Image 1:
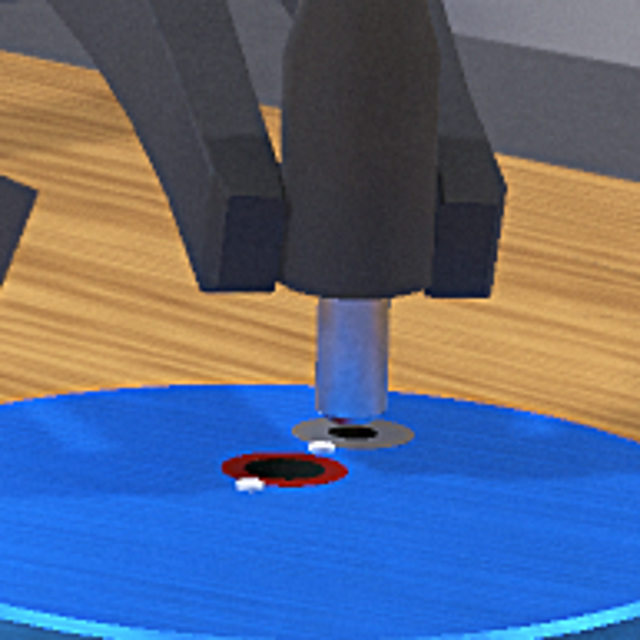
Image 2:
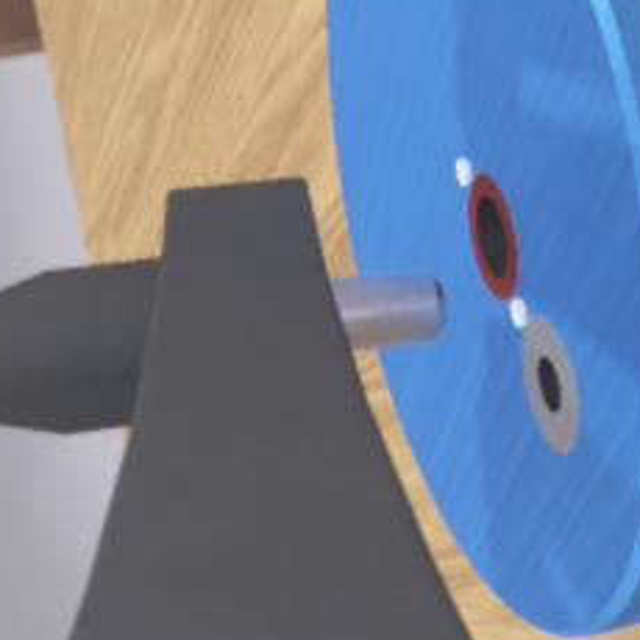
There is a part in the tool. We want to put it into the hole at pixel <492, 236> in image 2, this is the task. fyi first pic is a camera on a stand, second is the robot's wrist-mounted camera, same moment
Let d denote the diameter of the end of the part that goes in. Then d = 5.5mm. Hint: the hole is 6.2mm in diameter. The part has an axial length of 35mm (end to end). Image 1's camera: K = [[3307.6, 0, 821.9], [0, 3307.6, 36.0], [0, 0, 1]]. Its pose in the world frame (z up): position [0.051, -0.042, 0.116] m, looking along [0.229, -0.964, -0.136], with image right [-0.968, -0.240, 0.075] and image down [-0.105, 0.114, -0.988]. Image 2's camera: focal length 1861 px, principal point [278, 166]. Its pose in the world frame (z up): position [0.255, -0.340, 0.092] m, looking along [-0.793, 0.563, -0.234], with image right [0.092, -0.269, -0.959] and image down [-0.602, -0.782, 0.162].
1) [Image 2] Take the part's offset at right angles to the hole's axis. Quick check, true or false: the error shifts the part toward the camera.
False
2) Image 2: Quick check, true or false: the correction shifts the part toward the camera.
True
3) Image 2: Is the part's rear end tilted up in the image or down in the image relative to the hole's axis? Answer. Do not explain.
Up
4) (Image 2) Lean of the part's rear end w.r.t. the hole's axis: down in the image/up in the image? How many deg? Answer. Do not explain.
Up, 3°
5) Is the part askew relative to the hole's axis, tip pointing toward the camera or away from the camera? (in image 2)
Toward
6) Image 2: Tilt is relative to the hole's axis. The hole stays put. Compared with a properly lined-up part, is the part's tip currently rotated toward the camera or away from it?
The tip is rotated 2° toward the camera.
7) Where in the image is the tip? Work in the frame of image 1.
[350, 417]
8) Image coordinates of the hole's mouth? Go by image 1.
[284, 469]
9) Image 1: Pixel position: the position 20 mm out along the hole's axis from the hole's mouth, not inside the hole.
[298, 212]
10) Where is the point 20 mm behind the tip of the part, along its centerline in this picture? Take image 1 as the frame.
[358, 162]
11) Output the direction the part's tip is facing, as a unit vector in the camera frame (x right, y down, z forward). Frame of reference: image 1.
[-0.06, 0.98, 0.20]
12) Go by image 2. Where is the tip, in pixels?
[438, 303]
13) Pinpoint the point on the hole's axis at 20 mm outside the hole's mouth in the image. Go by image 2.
[228, 285]
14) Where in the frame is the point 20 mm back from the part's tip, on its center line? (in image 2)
[172, 337]
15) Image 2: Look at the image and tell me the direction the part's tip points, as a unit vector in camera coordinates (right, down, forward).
[0.97, -0.11, 0.20]
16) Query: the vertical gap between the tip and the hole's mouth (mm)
4.2 mm
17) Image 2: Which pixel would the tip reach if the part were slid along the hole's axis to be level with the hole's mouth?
[491, 293]
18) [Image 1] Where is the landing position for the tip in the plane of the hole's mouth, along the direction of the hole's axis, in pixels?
[347, 470]
